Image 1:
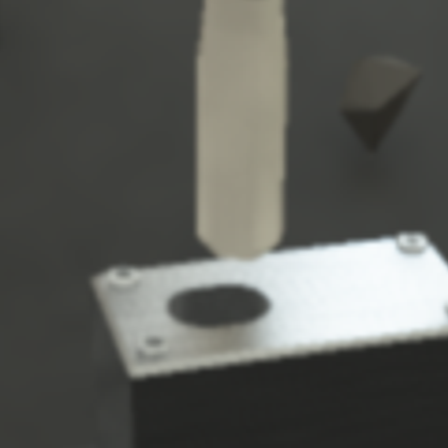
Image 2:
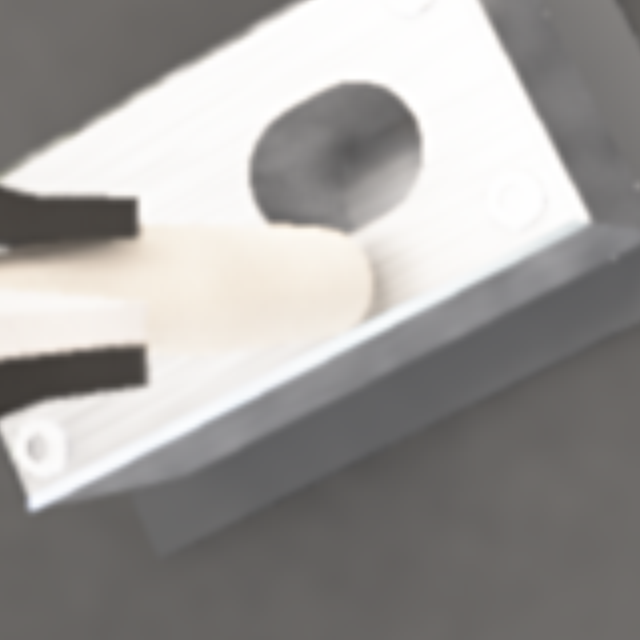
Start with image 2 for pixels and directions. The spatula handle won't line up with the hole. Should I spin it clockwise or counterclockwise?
Spin it 31° counterclockwise.
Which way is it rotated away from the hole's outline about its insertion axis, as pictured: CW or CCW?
CW
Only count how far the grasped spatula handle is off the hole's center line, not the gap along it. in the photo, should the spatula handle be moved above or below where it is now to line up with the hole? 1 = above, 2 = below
1
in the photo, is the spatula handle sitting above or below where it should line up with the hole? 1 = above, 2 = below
2
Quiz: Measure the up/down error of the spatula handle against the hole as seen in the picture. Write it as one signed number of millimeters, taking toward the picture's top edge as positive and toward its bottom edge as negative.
-13 mm
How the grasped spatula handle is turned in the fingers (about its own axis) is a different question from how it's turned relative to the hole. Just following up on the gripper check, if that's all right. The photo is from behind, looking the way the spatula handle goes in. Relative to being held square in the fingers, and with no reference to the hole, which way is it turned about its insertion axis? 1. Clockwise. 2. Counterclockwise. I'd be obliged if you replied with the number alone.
1
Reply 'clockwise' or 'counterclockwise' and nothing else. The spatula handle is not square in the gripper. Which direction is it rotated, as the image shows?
clockwise
